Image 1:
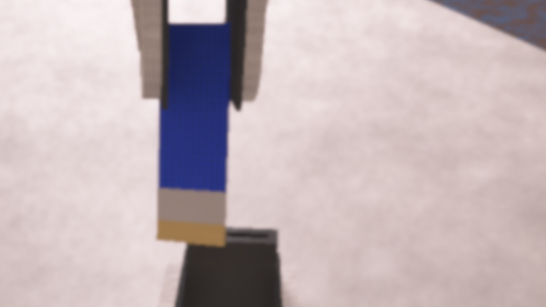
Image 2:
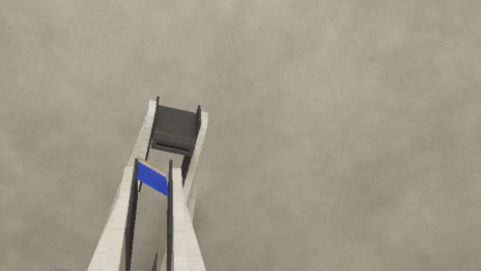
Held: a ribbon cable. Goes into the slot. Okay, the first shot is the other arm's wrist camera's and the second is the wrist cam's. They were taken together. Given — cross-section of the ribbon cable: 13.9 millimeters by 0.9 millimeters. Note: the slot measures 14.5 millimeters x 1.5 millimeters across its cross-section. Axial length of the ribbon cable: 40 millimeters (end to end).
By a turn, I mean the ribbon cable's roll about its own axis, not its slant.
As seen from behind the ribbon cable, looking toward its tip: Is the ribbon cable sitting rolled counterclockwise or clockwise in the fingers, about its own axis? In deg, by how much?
28° clockwise
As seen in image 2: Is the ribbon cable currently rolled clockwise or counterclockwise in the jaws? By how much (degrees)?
28° clockwise
